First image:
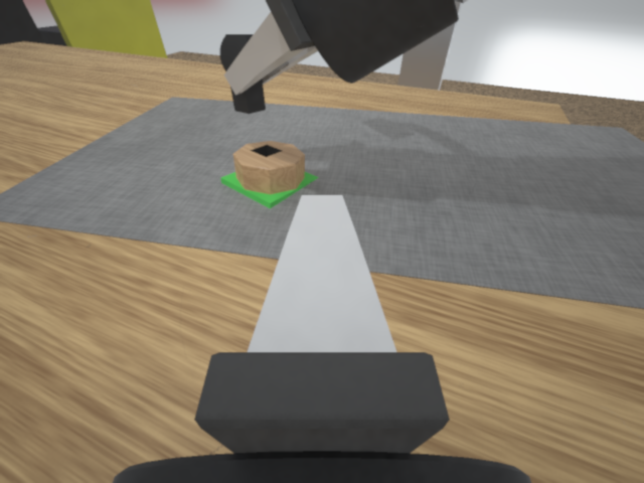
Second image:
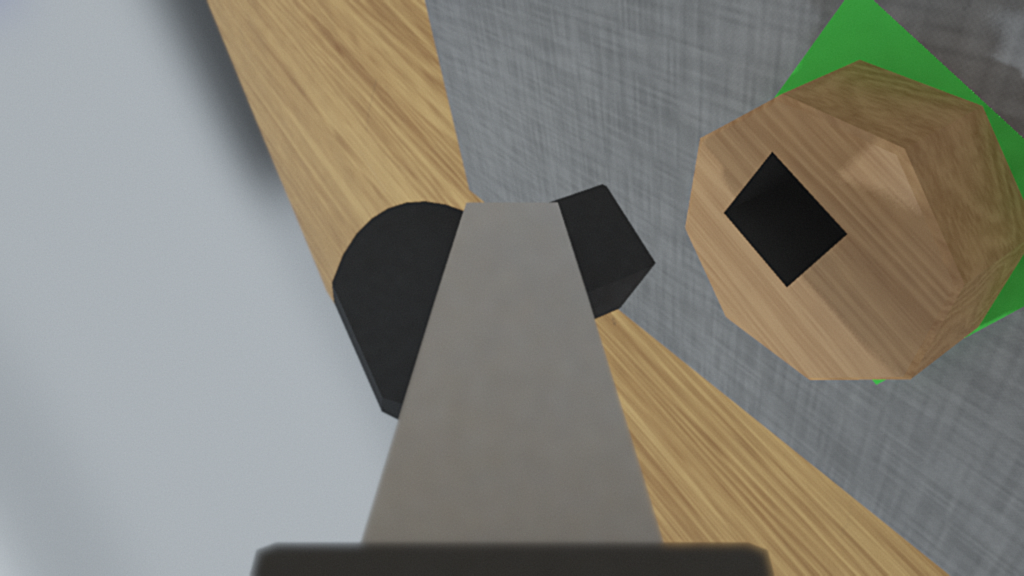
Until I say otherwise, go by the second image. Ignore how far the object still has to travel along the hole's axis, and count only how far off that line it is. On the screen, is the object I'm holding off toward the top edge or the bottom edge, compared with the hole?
top

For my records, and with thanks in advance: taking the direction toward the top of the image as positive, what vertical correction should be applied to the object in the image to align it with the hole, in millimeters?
-8 mm

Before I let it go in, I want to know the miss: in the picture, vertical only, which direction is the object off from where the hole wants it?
Up

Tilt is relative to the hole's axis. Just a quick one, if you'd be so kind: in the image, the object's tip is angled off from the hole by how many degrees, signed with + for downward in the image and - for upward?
+5°

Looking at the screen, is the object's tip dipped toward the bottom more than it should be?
Yes

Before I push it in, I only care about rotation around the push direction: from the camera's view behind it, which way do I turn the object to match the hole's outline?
Counterclockwise

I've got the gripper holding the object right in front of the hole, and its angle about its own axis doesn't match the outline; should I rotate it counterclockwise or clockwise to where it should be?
Rotate it 2° counterclockwise.

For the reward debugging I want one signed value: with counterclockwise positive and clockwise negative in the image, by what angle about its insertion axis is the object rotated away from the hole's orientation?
-2°

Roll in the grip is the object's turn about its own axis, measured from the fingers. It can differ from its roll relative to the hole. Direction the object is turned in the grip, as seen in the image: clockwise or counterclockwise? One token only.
clockwise

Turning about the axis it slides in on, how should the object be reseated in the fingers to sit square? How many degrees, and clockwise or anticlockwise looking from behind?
20 degrees anticlockwise

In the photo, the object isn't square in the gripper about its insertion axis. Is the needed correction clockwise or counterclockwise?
Counterclockwise

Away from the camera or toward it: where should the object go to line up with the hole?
Toward it

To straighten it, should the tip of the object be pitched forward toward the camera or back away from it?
The tip should be pitched back away from the camera.
